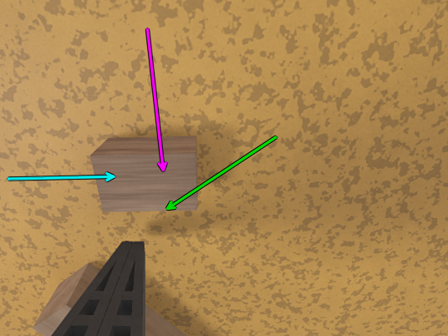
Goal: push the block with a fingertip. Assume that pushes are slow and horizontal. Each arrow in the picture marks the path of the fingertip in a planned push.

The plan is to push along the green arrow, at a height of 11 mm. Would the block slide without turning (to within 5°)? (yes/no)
no
